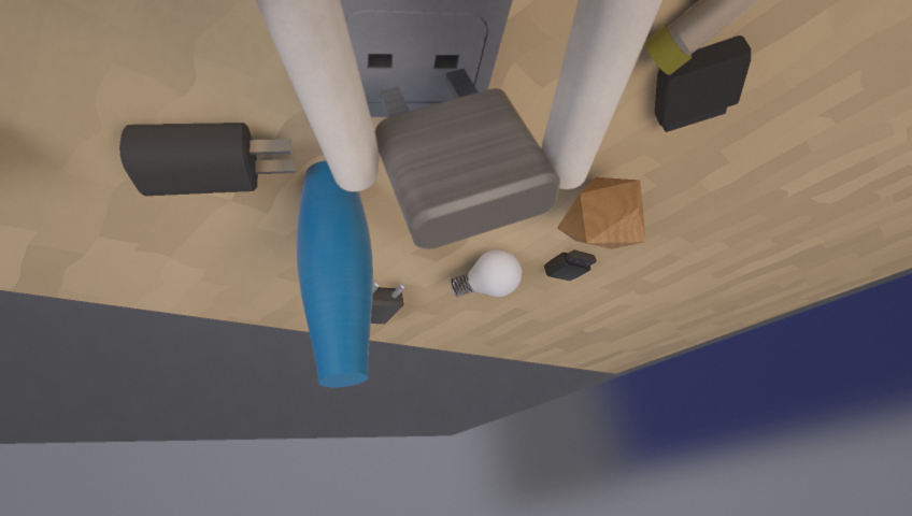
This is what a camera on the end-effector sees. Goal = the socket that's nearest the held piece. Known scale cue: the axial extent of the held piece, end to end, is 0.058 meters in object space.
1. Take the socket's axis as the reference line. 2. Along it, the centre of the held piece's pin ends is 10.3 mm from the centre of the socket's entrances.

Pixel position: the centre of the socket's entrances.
(413, 61)
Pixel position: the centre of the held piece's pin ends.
(422, 83)
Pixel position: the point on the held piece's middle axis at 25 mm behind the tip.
(447, 134)
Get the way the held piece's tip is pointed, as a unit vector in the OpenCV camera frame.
[-0.33, -0.77, 0.54]
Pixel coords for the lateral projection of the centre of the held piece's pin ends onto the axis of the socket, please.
(417, 83)
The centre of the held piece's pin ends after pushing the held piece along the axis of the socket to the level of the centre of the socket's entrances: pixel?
(417, 61)
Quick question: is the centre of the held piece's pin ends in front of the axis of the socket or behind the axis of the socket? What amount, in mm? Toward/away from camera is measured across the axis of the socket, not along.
0 mm
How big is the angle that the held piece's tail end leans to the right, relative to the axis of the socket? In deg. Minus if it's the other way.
10.5
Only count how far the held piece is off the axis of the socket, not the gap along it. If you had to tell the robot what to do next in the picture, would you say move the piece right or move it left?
I'd say move it left.
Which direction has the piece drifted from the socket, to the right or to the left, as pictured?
It has drifted to the right.
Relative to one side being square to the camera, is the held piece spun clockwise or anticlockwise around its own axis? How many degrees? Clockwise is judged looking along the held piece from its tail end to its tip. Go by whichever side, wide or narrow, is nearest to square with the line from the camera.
16.6° clockwise
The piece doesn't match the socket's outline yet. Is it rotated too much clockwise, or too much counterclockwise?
It's rotated too much counterclockwise.
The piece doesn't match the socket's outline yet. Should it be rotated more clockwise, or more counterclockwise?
It should be rotated more clockwise.
